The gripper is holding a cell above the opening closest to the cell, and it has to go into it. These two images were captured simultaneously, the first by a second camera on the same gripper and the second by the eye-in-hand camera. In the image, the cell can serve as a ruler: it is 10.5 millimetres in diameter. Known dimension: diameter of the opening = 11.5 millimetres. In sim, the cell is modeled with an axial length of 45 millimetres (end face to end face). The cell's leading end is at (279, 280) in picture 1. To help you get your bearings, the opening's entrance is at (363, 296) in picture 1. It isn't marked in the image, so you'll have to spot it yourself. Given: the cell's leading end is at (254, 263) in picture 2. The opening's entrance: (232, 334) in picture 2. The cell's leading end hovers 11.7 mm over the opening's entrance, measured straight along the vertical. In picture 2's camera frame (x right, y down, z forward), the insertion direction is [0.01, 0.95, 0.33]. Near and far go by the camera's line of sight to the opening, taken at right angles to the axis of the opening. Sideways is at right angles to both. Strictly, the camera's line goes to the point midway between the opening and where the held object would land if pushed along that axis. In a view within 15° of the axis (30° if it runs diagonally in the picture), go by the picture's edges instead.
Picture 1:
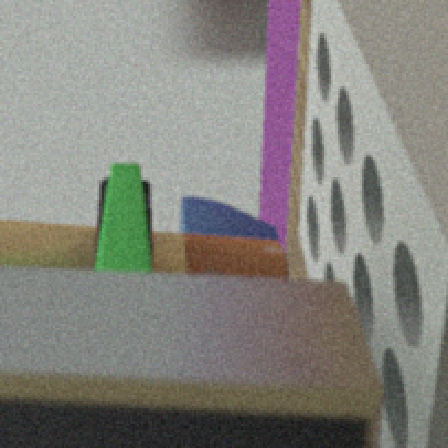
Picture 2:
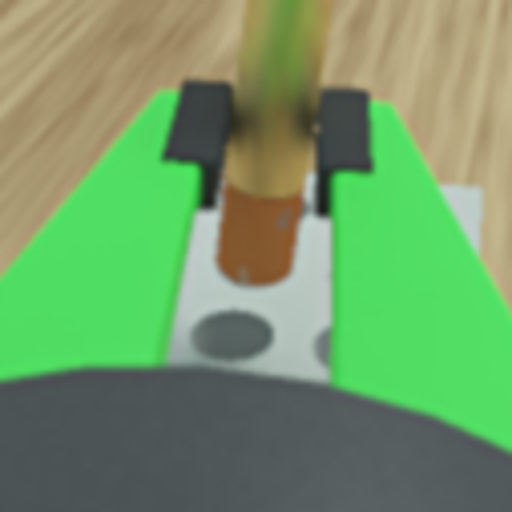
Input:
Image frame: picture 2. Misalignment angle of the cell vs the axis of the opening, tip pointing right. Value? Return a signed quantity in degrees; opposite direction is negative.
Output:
-7
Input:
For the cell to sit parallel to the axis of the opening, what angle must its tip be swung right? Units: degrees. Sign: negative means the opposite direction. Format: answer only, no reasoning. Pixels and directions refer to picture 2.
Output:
7
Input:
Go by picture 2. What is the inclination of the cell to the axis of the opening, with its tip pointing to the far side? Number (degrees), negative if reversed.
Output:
5
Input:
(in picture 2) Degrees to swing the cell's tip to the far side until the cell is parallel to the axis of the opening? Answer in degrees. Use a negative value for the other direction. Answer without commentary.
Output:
-5
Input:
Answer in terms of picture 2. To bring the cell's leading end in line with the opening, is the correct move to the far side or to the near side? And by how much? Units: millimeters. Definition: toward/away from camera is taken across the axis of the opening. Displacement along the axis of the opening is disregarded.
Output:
1 mm to the far side
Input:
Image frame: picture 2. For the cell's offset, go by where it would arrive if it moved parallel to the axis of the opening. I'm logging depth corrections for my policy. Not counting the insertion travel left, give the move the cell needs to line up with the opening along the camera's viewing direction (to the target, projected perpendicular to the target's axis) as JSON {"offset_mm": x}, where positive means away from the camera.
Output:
{"offset_mm": 1}
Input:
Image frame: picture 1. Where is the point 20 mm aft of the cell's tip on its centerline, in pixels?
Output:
(136, 269)
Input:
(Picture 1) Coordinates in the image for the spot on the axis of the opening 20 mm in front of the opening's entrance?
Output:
(218, 295)
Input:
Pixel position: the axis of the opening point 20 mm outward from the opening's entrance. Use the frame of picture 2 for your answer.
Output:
(229, 204)
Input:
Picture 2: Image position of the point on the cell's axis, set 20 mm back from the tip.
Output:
(271, 133)
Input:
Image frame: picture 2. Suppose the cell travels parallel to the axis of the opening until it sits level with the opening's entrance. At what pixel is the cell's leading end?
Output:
(254, 339)
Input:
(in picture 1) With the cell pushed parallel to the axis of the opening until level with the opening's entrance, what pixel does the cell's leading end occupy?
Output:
(365, 281)
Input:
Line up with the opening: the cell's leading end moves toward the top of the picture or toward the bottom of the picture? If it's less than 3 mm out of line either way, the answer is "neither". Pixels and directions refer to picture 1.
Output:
neither
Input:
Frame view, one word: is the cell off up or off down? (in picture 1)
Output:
up
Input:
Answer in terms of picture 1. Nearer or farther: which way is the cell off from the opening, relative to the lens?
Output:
Nearer
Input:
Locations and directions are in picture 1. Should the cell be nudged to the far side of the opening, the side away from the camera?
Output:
Yes
